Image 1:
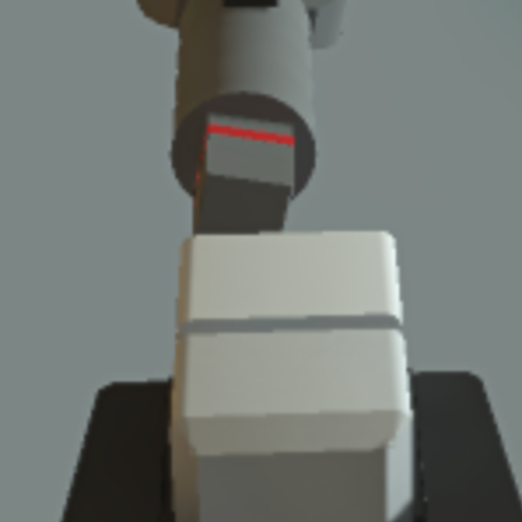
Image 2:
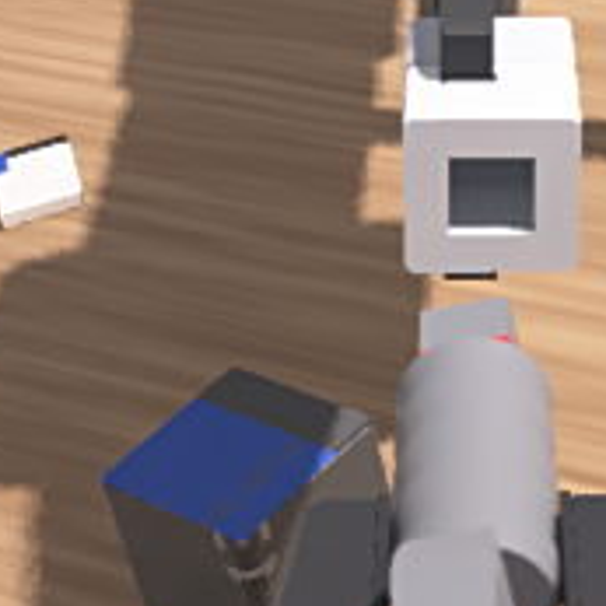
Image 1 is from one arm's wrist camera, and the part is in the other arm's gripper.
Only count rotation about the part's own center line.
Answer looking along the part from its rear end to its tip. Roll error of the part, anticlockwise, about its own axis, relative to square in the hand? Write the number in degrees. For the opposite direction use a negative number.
12
